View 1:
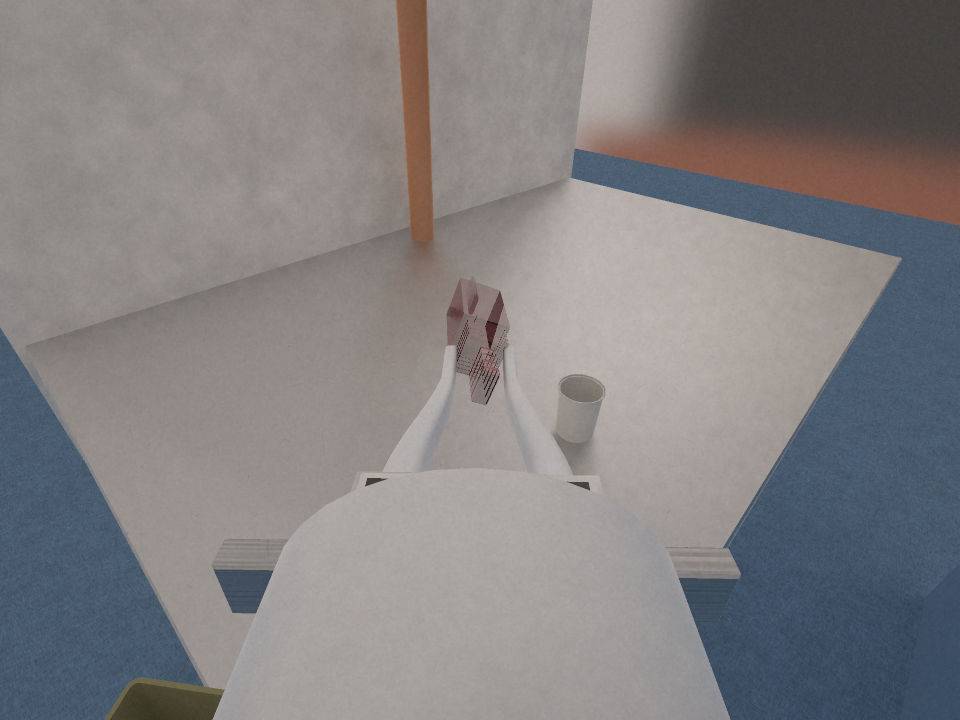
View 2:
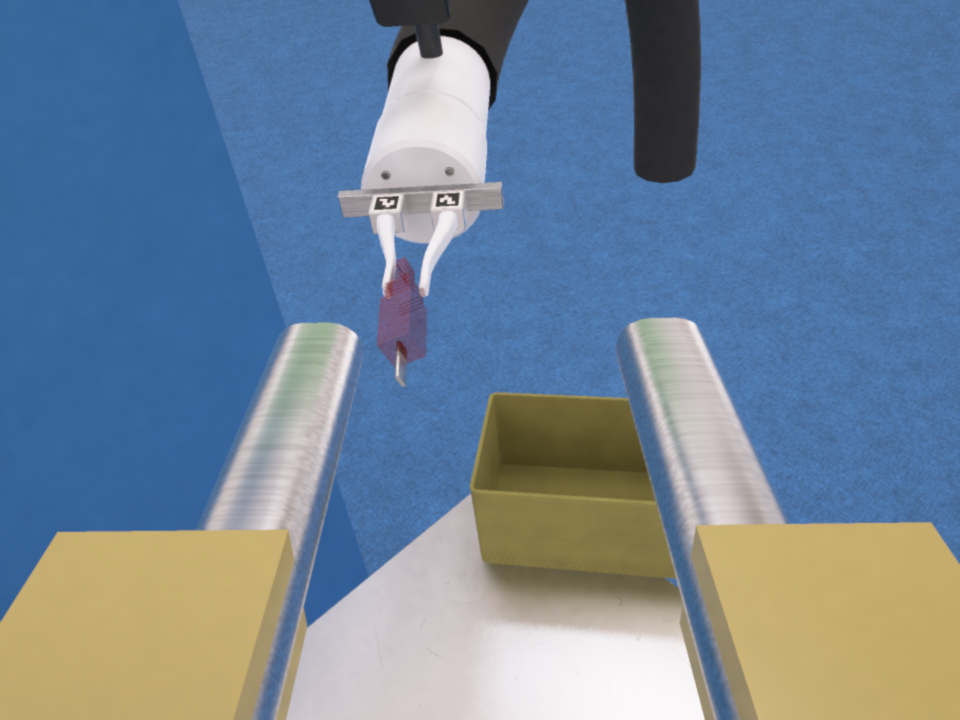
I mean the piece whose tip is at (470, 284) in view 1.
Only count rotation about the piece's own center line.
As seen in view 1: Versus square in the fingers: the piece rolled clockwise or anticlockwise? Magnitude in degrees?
clockwise, 20 degrees
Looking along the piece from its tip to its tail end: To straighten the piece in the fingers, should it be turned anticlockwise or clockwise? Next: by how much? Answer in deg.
clockwise, 20 degrees
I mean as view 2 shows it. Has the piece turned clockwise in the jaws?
no
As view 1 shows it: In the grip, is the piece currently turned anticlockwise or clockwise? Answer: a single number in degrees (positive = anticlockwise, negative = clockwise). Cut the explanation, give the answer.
-20
